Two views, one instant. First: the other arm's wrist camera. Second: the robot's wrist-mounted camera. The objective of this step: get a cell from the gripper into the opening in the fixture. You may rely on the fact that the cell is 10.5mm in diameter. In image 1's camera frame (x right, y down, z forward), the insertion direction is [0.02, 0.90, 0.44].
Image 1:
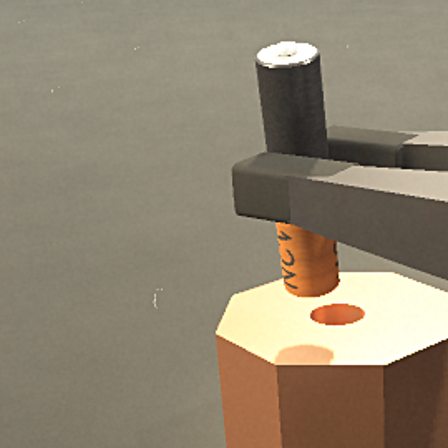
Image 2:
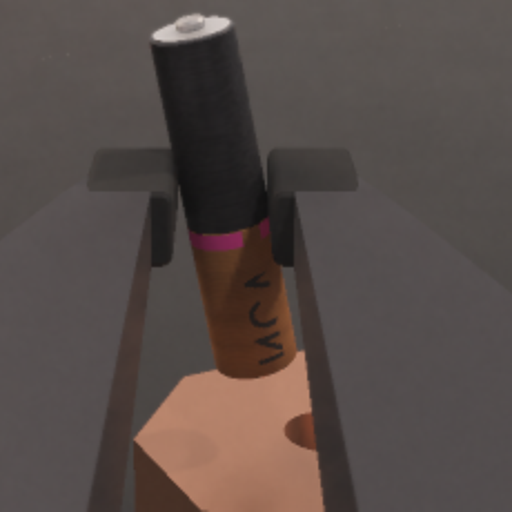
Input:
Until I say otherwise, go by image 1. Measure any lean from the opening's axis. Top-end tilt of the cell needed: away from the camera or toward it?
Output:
The top end needs tilting 11° away from the camera.
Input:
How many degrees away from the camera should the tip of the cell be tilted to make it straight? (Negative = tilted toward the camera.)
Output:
-11°
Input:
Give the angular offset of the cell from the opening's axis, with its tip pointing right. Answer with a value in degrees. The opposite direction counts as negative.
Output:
+3
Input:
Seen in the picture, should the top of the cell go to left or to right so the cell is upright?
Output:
right
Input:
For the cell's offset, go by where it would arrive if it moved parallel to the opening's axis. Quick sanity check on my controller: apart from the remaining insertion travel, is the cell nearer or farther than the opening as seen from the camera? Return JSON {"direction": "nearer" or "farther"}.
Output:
{"direction": "nearer"}
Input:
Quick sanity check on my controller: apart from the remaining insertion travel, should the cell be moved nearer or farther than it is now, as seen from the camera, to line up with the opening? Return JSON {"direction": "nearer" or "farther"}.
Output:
{"direction": "farther"}
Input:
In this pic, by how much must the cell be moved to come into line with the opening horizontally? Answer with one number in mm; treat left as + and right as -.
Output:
-4.7 mm
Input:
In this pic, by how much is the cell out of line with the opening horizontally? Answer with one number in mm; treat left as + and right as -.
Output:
+4.7 mm
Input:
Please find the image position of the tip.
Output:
(312, 284)
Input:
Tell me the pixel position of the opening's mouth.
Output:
(337, 314)
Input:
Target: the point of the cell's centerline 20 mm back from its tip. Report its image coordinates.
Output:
(301, 187)
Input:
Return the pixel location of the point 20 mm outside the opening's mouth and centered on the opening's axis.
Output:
(334, 217)
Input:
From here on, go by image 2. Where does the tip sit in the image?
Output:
(256, 360)
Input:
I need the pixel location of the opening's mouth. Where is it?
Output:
(327, 431)
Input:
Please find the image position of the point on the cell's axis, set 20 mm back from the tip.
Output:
(227, 213)
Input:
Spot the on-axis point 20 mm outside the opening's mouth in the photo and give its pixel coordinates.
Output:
(329, 281)
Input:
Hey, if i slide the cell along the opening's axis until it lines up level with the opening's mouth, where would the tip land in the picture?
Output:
(256, 432)
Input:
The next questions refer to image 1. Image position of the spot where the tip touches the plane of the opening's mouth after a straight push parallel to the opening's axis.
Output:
(314, 331)
